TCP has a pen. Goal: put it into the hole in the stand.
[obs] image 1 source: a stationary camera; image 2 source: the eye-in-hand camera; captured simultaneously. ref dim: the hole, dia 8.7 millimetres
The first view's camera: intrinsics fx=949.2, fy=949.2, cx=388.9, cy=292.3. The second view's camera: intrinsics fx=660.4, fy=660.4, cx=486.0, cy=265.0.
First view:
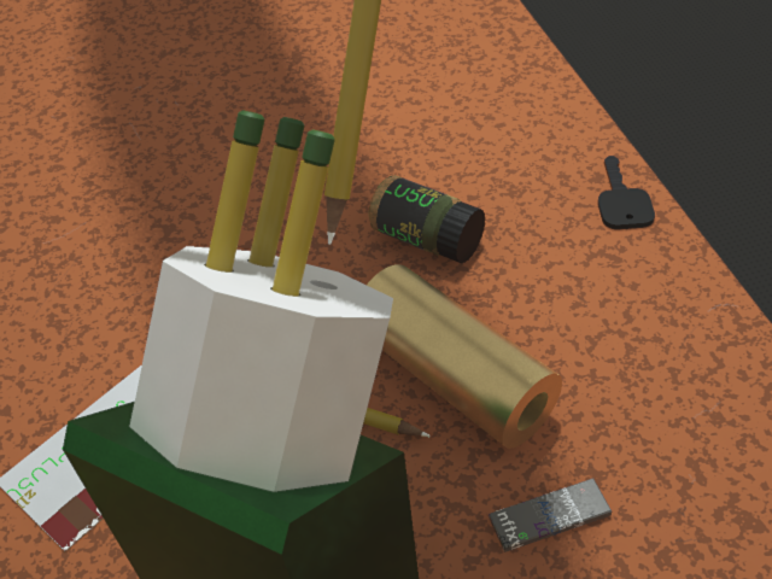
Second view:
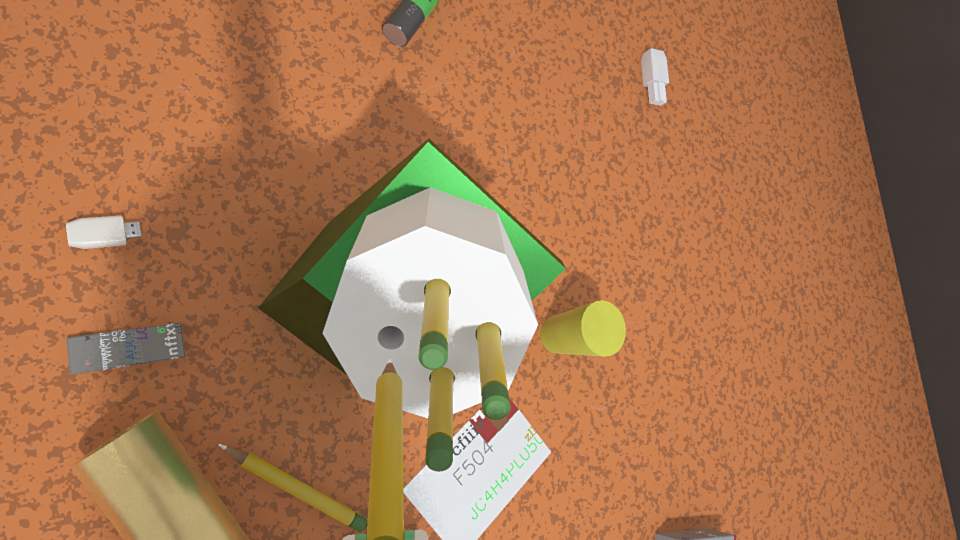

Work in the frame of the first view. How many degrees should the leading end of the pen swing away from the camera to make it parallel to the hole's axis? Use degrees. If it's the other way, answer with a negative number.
-1
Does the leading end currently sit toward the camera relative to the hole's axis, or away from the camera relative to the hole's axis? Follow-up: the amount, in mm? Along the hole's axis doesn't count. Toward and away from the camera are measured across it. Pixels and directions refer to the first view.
away, 1 mm
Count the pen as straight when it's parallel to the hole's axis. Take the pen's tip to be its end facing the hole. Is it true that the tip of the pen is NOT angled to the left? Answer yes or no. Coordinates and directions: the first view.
yes
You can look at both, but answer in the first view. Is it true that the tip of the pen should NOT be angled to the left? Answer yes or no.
no
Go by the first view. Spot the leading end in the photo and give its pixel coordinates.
[329, 243]
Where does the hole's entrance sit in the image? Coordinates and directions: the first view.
[323, 284]
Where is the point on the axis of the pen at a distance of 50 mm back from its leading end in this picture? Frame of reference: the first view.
[356, 74]
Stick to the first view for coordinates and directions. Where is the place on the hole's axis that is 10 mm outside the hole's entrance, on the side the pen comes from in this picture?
[331, 253]
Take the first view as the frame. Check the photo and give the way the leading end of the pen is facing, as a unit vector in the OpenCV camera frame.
[-0.17, 0.96, 0.23]
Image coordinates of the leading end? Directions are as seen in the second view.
[390, 360]
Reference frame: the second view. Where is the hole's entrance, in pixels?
[390, 337]
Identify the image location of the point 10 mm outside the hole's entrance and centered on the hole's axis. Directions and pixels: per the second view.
[388, 352]
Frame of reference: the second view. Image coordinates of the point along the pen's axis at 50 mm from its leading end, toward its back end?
[387, 460]
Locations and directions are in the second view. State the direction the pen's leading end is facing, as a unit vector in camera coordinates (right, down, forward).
[-0.12, -0.35, 0.93]
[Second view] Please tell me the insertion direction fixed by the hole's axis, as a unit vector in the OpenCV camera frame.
[-0.04, -0.35, 0.94]
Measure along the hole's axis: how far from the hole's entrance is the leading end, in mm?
12 mm
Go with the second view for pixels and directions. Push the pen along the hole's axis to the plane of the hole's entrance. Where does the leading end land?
[393, 341]
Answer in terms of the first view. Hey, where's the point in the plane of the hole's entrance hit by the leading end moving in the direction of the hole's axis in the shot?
[320, 283]
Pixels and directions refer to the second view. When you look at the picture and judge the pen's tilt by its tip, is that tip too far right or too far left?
The tip is too far left.
